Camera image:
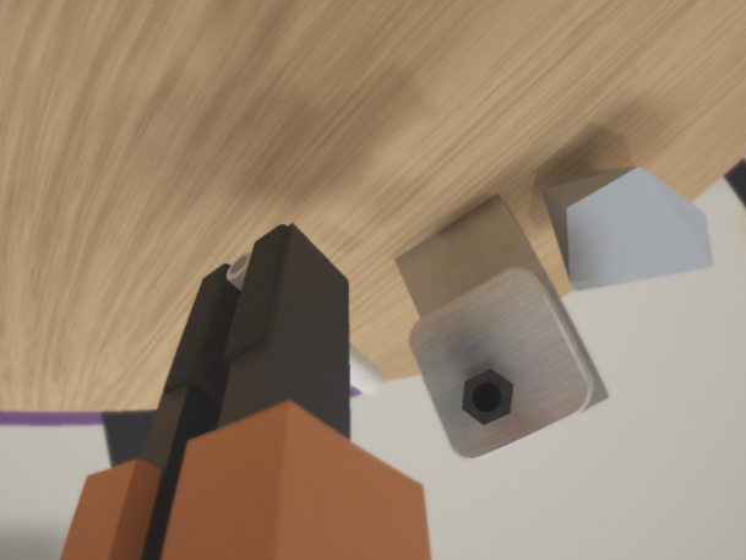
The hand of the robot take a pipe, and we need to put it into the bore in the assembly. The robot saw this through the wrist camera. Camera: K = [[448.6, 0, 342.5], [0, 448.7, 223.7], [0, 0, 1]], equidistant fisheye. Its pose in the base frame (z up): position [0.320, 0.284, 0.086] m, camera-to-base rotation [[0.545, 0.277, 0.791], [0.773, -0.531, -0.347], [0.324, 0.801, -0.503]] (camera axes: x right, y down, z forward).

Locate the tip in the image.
(371, 381)
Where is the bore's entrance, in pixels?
(486, 397)
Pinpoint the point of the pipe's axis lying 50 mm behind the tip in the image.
(258, 283)
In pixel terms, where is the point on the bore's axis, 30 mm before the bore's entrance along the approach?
(458, 405)
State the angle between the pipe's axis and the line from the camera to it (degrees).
48°
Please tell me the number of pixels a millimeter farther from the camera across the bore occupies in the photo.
2.8
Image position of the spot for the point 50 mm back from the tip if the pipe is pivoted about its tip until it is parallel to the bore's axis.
(259, 381)
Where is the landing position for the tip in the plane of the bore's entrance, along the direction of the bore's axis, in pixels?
(409, 379)
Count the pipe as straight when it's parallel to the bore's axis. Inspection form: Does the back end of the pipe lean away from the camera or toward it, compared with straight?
The back end leans 8° away from the camera.
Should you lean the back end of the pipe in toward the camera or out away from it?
toward
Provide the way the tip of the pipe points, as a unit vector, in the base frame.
[0.85, -0.04, 0.52]
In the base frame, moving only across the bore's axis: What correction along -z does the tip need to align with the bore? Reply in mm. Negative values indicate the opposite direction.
-18.0
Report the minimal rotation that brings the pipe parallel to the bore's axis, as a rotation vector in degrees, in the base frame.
[0, 31, 2]
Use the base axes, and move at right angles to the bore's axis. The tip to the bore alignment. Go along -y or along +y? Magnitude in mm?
+y, 23.6 mm
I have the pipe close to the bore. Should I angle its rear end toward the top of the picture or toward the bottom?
Bottom
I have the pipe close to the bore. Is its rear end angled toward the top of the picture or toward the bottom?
Top
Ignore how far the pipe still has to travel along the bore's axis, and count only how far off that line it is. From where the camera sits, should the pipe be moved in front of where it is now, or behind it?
in front
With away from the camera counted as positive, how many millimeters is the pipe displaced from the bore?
27.8 mm
